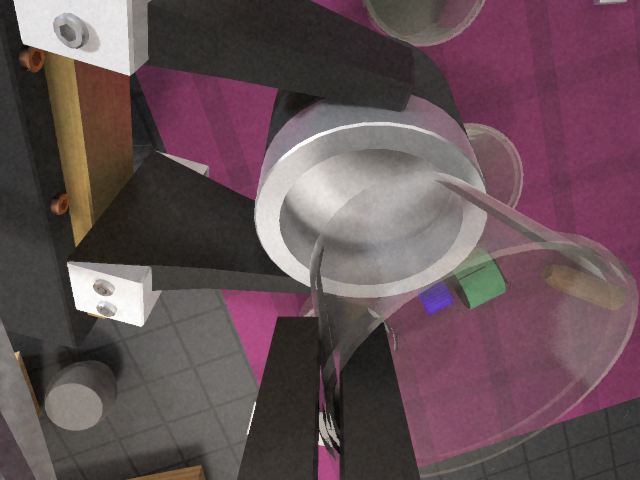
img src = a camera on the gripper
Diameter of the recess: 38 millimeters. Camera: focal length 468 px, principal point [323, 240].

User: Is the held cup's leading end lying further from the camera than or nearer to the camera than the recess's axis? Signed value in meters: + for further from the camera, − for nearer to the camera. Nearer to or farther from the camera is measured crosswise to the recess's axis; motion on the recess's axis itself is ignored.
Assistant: -0.0016
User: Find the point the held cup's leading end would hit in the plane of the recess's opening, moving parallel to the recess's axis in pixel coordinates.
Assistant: [396, 217]
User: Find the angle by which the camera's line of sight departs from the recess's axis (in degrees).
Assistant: 42.8
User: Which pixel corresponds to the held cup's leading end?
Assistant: [401, 257]
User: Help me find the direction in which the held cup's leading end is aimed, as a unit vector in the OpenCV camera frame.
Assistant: [-0.26, -0.56, 0.78]
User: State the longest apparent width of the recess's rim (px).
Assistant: 183
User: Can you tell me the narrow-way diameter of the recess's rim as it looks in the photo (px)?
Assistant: 135
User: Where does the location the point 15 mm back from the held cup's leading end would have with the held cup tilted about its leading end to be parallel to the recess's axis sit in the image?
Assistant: [411, 323]
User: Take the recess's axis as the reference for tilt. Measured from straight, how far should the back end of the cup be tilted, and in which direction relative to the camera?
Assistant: 5.8°, away from the camera
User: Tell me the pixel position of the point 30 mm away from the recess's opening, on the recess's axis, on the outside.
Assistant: [380, 350]
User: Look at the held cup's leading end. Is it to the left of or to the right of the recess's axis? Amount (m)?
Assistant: 0.0055 m right
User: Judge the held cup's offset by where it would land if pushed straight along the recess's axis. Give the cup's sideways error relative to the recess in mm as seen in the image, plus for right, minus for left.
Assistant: +5.5 mm
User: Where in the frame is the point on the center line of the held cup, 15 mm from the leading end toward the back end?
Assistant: [437, 312]
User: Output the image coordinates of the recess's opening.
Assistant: [370, 226]
